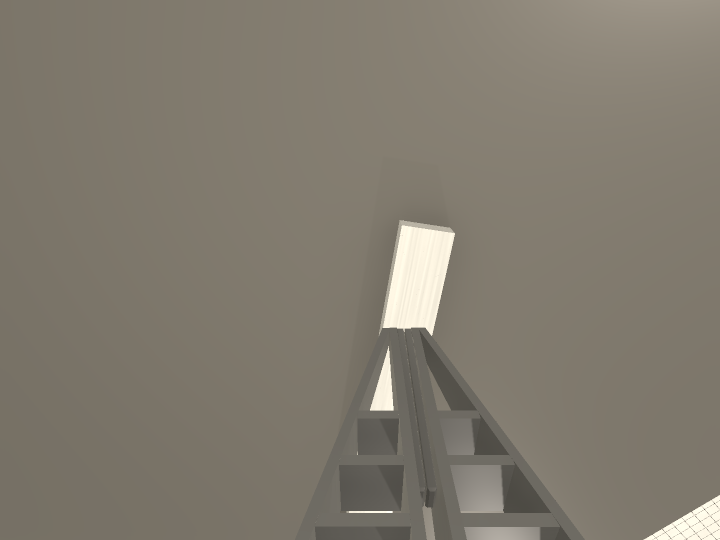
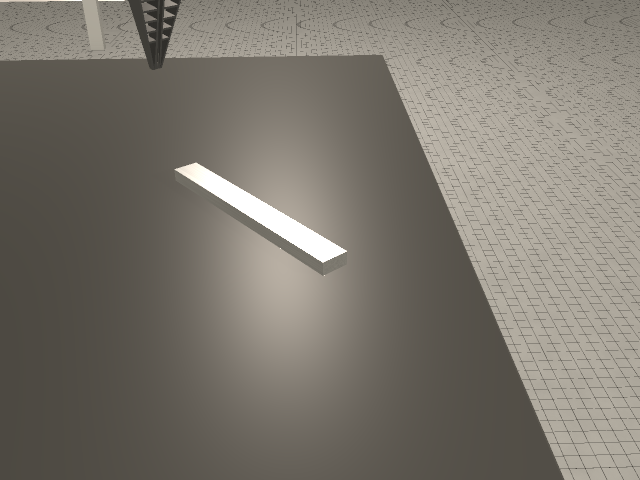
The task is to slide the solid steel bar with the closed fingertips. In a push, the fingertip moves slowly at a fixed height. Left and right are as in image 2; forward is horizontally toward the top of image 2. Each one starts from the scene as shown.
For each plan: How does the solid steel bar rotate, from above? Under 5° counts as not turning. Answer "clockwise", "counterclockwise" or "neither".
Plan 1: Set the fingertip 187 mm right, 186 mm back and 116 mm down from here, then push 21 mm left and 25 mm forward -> neither
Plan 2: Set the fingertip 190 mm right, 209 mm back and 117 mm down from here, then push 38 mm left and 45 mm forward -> neither
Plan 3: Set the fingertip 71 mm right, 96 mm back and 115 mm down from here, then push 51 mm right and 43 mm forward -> counterclockwise
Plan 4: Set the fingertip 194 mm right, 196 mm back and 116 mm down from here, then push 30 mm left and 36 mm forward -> neither
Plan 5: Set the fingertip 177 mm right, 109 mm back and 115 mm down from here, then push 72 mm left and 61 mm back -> clockwise
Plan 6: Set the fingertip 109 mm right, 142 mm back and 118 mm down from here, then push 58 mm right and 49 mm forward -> counterclockwise
